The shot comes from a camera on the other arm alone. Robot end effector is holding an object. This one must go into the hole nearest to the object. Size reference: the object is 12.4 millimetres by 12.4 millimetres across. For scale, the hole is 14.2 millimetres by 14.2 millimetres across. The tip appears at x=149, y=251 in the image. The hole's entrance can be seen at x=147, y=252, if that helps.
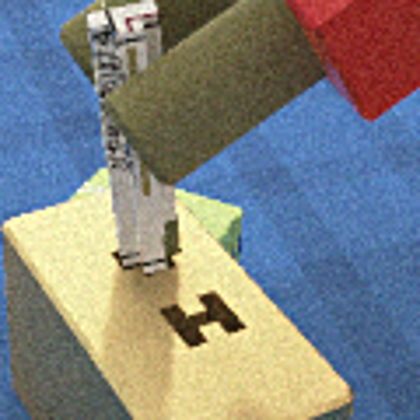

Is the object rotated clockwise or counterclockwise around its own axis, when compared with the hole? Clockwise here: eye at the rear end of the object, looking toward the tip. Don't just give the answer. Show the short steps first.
Across its tip, its midline runs from x=120, y=258 to x=178, y=244
Matched to the hole, that would run from x=122, y=262 to x=175, y=240
So it's rolled about 14° clockwise
So: clockwise

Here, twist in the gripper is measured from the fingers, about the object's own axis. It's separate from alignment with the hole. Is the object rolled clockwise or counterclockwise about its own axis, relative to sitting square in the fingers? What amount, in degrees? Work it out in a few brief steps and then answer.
Across its tip, its midline runs from x=120, y=258 to x=178, y=244
Square in the fingers, that would run from x=121, y=260 to x=176, y=241
So it's rolled about 8° clockwise
So: clockwise, 8°

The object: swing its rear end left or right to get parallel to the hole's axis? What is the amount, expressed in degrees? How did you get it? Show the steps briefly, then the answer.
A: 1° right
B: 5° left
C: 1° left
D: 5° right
Tip at x=149, y=251
50 mm back along its center line: x=127, y=57
If it were straight, that would be at x=150, y=42
The difference has a component of 22.7 px left
At about 5.3 px/mm, that's 22.7 / 5.3 = 4.3 mm
Its rear end leans asin(4.3 / 50) = 5° that way, so its tip points right
So: D

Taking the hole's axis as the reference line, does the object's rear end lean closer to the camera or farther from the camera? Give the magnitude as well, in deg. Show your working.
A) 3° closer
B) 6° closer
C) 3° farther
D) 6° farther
Tip at x=149, y=251
50 mm back along its center line: x=127, y=57
If it were straight, that would be at x=150, y=42
The difference has a component of 13.7 px closer to the camera
At about 2.56 px/mm, that's 13.7 / 2.56 = 5.4 mm
Its rear end leans asin(5.4 / 50) = 6° that way, so its tip points farther from the camera
So: B
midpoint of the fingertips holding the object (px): x=108, y=109
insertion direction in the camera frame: [-0.04, 0.86, 0.51]
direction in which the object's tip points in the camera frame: [0.04, 0.80, 0.60]
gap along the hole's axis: 1.4 mm
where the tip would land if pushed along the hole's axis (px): x=149, y=256
